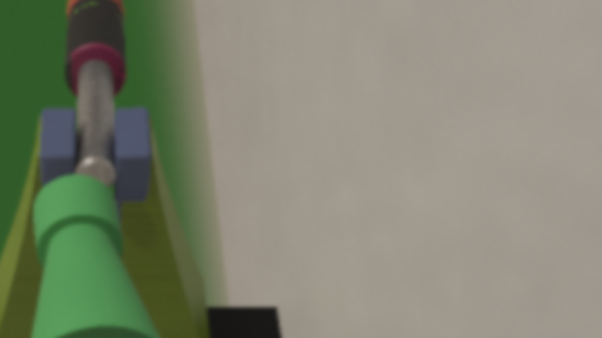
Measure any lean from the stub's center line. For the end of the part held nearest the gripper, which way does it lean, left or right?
right
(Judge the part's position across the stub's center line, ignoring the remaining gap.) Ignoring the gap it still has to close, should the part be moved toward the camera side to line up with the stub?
No
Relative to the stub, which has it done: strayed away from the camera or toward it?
toward
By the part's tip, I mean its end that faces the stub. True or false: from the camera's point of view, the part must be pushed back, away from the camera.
True
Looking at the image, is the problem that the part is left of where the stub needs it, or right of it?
It's left of it.
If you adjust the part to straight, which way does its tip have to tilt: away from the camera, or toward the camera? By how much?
Away from the camera, 4 degrees
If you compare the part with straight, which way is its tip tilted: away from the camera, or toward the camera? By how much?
Toward the camera, 4 degrees
